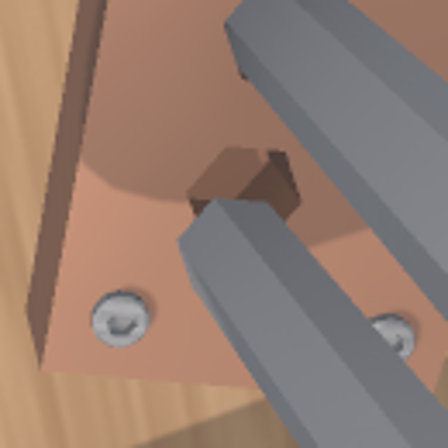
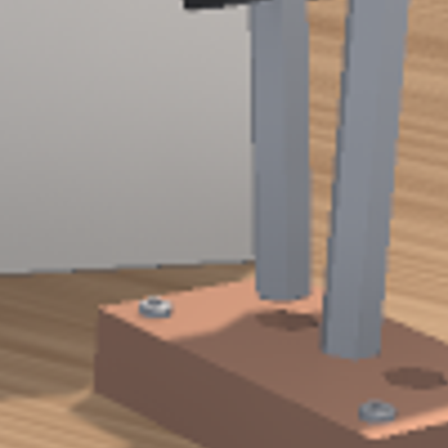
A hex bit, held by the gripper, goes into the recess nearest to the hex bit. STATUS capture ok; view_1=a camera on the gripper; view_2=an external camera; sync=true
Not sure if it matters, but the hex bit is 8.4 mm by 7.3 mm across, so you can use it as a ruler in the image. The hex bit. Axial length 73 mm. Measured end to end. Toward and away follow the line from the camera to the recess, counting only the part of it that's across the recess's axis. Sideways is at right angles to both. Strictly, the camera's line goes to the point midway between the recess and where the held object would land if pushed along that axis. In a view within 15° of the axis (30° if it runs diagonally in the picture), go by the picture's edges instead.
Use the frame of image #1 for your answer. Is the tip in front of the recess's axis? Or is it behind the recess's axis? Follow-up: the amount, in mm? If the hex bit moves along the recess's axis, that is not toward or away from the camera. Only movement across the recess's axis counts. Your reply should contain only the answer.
1 mm behind

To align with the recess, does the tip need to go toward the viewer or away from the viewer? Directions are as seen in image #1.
Toward

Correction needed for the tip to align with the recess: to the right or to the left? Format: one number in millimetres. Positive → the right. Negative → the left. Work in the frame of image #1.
3

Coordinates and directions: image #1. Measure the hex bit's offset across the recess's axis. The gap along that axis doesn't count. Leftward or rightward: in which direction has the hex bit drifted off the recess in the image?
Leftward
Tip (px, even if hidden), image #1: [226, 241]
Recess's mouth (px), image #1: [244, 197]
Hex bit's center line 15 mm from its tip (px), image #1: [294, 331]
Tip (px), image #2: [283, 294]
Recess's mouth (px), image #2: [286, 320]
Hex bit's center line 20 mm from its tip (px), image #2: [281, 153]
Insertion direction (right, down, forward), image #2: [-0.08, 0.98, 0.18]
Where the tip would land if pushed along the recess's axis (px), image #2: [282, 312]
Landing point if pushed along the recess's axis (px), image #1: [219, 228]

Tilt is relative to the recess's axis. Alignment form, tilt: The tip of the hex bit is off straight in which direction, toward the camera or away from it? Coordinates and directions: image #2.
The tip is off straight by 3° away from the camera.

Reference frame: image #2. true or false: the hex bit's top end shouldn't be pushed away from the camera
false
